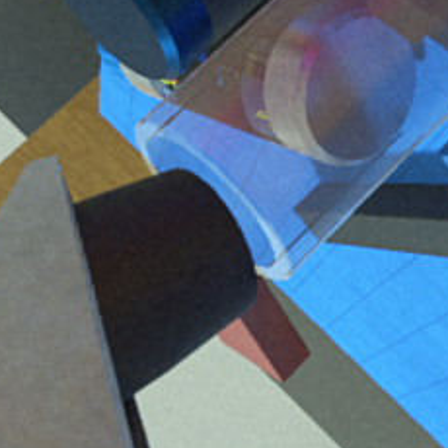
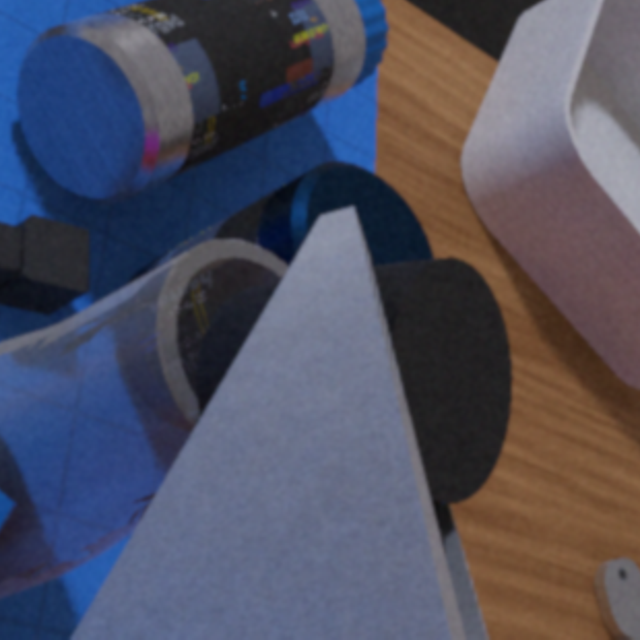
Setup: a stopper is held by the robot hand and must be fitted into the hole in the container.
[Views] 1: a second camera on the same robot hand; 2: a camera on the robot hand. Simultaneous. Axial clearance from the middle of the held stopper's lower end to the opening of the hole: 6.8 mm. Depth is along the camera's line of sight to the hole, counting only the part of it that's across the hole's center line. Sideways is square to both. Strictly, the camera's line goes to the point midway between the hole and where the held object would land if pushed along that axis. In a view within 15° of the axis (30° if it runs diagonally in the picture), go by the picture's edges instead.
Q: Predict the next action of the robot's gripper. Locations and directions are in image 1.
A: Tilt the stopper's back end 14° toward the bottom of the picture and 12° to the far side, pivoting on its leading end. Shift the stopper 3.9 mm toward the top of the picture and 8.7 mm to the far side. Then push it straight in.
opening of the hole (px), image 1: (208, 202)
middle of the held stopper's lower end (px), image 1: (206, 240)
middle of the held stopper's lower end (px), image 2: (257, 378)
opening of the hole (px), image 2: (255, 350)
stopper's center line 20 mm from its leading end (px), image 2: (383, 378)
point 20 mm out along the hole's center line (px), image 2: (355, 302)
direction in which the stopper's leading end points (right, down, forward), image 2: [-0.84, 0.10, 0.54]
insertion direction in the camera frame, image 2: [-0.72, 0.40, 0.56]
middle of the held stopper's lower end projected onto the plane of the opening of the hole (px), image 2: (223, 393)
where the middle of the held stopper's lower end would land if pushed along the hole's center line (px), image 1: (237, 209)
